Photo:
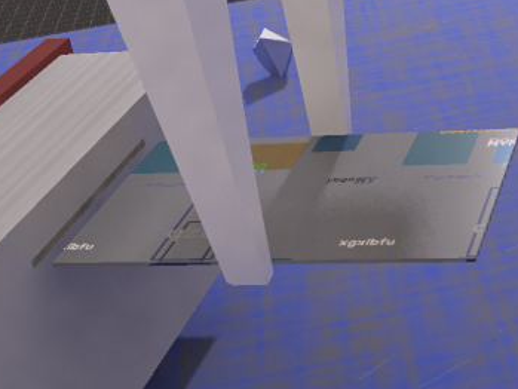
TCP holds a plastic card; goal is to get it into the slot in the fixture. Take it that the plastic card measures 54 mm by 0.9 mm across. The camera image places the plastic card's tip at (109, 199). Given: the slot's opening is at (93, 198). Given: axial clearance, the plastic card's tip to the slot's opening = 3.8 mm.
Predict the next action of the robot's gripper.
It's lined up and straight, so guide it straight in.
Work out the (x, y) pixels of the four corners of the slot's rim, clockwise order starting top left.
(142, 139), (144, 146), (34, 268), (32, 260)
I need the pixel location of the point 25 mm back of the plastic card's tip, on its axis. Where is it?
(217, 196)
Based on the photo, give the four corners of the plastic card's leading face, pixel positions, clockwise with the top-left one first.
(155, 144), (156, 147), (55, 263), (54, 259)
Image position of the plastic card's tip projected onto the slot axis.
(109, 198)
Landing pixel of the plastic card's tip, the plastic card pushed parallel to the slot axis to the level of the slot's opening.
(93, 199)
